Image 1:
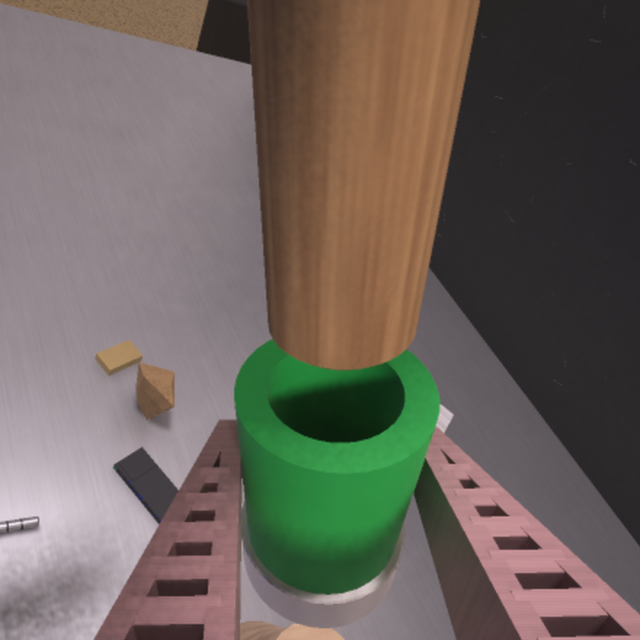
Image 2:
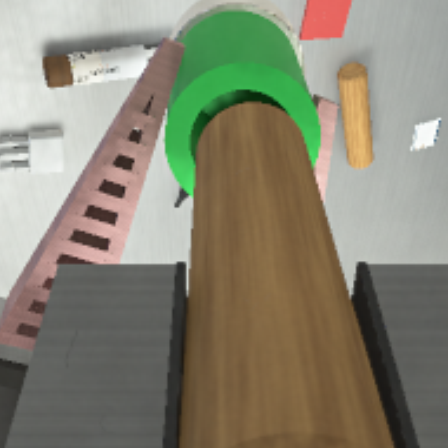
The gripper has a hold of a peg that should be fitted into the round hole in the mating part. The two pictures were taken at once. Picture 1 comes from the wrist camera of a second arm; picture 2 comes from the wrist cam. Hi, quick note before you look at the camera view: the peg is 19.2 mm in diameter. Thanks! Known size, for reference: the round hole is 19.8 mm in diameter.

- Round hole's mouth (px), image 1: [334, 388]
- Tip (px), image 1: [340, 329]
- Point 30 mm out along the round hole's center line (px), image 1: [356, 181]
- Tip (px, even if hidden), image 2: [250, 155]
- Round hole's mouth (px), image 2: [242, 143]
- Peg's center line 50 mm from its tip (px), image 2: [268, 314]
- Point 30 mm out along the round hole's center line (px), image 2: [251, 220]
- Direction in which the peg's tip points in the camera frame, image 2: [0.00, -0.59, 0.81]
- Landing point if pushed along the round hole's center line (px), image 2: [248, 134]
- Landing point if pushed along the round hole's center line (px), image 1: [335, 379]
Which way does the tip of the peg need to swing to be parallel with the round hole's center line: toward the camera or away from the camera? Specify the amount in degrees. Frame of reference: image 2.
Toward, 2°
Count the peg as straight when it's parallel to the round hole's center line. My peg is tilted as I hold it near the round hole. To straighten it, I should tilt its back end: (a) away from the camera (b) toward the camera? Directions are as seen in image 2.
a
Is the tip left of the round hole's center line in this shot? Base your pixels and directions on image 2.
No
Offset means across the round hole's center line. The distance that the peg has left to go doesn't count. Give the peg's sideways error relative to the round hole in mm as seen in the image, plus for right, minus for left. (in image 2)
+1.2 mm
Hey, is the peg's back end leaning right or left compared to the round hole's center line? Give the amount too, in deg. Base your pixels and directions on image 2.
Left, 1°
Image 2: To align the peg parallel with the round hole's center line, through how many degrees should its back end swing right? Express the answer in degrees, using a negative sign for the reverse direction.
1
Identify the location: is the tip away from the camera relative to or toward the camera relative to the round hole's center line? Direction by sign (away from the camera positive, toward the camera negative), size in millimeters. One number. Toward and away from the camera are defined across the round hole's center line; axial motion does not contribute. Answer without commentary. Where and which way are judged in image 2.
-1.5
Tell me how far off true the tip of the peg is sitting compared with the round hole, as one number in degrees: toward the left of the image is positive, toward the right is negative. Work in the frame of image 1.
-2°
